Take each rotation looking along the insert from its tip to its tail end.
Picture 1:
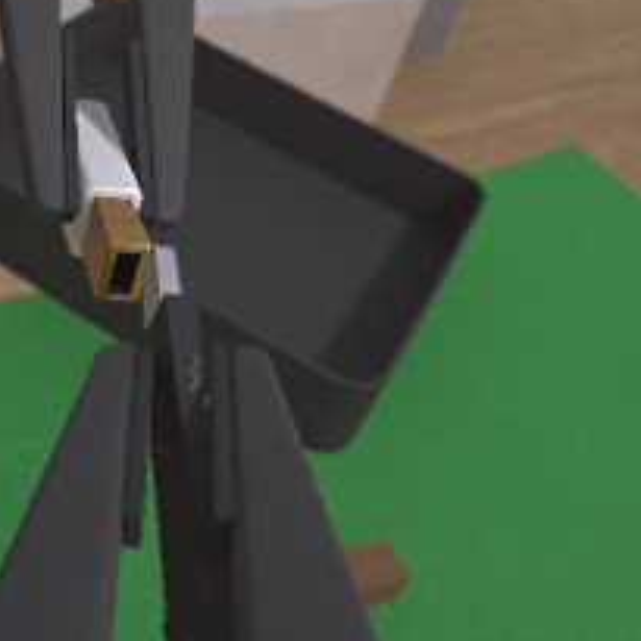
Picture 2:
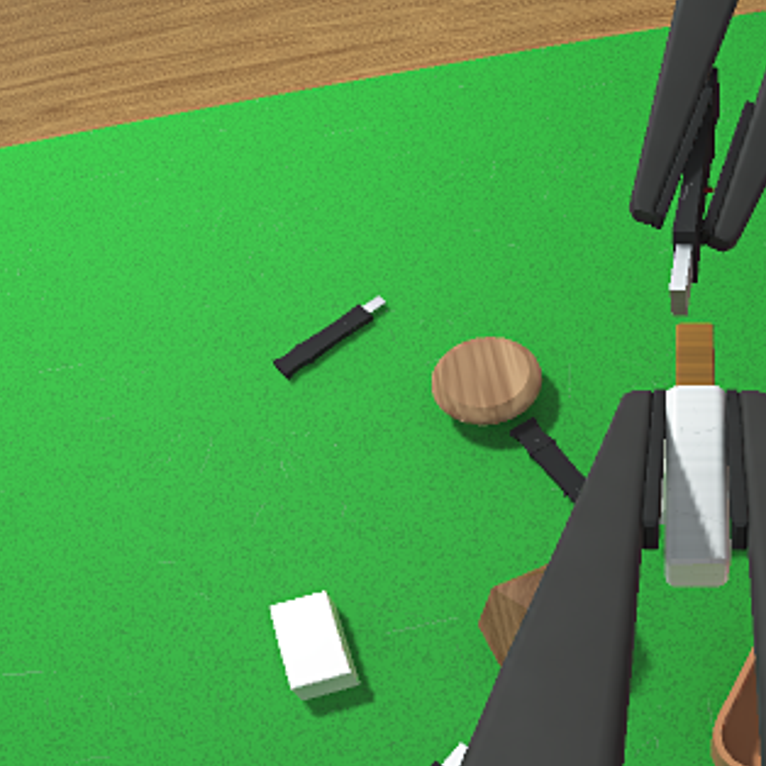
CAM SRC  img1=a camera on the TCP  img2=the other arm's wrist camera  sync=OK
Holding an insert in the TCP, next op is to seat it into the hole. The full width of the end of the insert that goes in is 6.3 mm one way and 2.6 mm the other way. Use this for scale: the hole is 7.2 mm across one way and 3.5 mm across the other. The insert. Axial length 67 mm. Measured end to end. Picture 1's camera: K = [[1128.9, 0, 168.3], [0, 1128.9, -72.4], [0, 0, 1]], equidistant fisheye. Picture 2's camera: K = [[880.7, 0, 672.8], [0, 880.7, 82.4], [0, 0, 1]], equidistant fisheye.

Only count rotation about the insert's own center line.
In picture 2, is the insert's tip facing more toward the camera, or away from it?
Toward
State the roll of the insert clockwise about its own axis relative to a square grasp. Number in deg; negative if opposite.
-18
